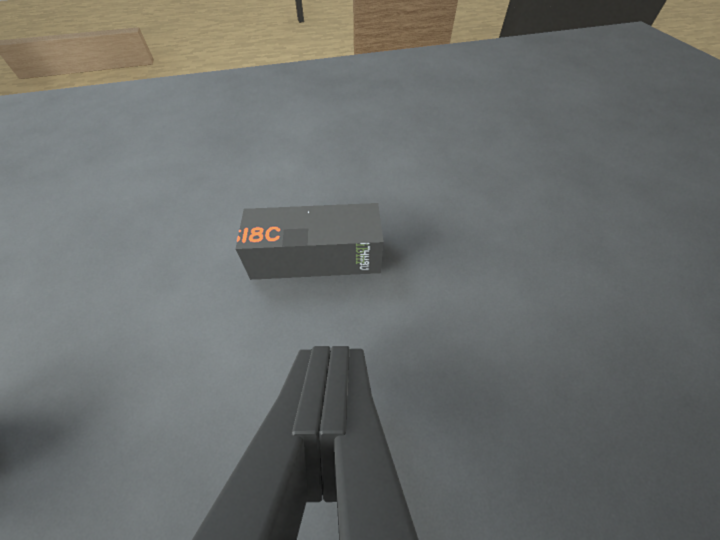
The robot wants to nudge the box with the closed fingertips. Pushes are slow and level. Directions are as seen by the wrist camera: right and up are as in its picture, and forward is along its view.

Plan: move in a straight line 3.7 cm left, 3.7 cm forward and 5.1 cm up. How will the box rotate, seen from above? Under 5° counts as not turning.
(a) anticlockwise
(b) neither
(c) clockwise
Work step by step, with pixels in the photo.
The push goes from [332, 373] to [261, 242].
In the photo, it goes mostly up.
The center of mass is at [313, 241]. Projected to the push's height, it's at [312, 235].
The push's line passes left of the center of mass.
Pushing up, left of the center of mass, turns it clockwise.
Answer: c
